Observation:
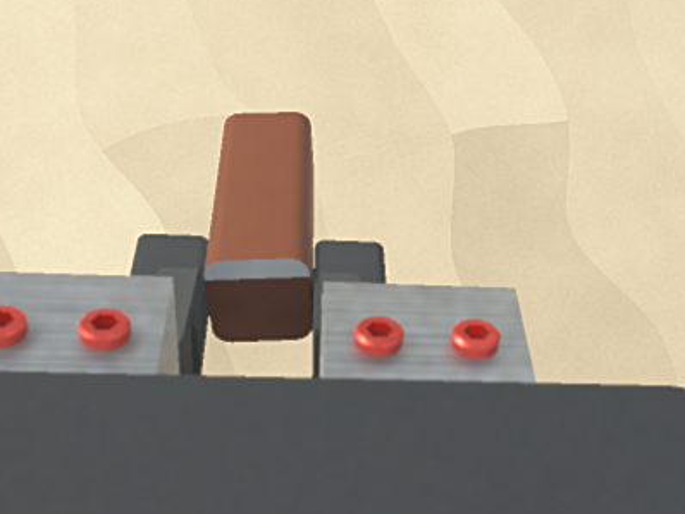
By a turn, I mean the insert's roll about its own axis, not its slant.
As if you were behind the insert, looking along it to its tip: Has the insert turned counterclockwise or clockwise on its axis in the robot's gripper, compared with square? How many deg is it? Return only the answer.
5 deg counterclockwise
